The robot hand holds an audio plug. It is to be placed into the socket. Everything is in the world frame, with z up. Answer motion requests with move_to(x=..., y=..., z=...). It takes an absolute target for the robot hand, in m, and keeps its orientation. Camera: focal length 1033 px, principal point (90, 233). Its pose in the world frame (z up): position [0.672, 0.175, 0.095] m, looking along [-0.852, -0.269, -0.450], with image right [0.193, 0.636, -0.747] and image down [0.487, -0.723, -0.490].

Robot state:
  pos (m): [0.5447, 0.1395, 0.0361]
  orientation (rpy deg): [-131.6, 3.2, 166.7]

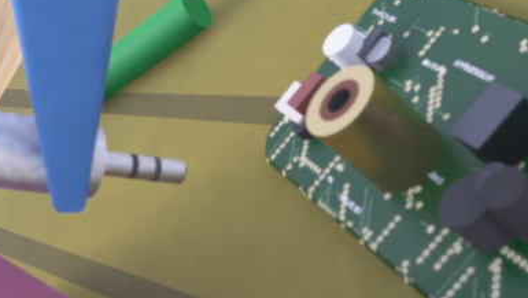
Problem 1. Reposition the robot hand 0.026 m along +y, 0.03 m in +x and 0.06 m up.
move_to(x=0.5747, y=0.1655, z=0.0961)
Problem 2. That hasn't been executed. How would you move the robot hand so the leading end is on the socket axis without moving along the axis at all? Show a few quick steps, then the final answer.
Now at [0.5447, 0.1395, 0.0361]
Move by [0.0092, 0.0220, 0.0000]
x: 0.5447 + 0.0092 = 0.5539
y: 0.1395 + 0.0220 = 0.1615
z: 0.0361 + 0.0000 = 0.0361
Answer: move_to(x=0.5539, y=0.1615, z=0.0361)
